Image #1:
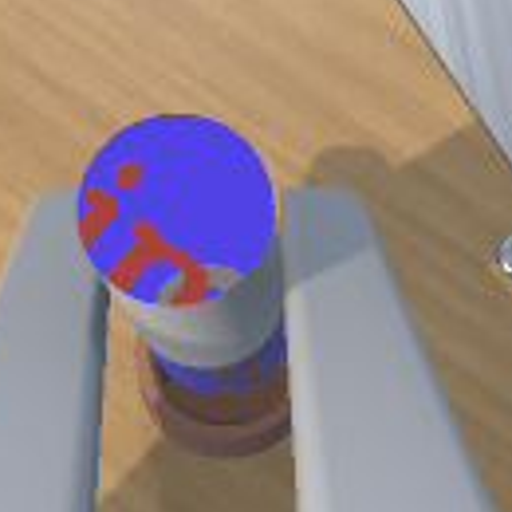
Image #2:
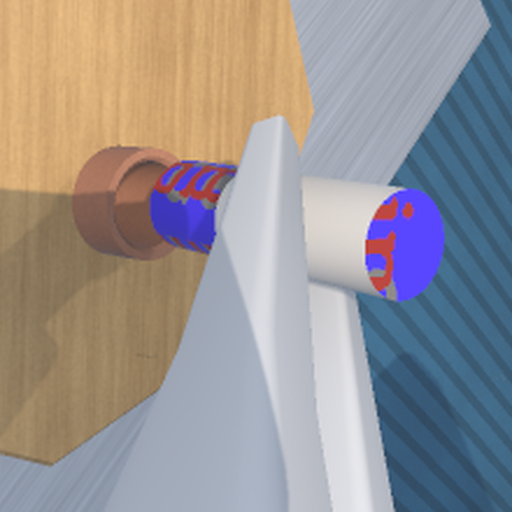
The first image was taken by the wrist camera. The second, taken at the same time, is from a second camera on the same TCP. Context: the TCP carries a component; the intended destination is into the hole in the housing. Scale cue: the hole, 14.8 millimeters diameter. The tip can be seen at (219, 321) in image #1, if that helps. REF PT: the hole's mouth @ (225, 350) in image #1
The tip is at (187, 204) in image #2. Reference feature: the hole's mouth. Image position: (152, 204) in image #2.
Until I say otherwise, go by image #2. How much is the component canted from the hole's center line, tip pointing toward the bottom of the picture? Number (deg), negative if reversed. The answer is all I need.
-2

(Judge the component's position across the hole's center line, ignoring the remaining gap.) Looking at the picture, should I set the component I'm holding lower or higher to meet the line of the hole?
lower

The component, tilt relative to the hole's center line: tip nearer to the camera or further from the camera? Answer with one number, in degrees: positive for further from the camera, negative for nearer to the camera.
7

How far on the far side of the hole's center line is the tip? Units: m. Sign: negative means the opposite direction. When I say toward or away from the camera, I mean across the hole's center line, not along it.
0.000
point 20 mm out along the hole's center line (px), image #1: (224, 292)
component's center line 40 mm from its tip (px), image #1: (185, 235)
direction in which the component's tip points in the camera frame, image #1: [0.08, 0.21, 0.97]
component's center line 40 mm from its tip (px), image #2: (356, 235)
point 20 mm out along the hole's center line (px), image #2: (235, 214)
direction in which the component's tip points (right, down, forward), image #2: [-0.65, -0.11, 0.75]
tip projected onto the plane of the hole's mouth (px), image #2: (152, 200)
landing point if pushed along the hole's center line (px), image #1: (219, 346)

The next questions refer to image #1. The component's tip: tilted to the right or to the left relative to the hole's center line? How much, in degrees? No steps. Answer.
right, 3°

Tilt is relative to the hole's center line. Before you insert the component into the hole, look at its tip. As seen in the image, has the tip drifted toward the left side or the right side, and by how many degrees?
The right side, 3 degrees

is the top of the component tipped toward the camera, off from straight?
yes
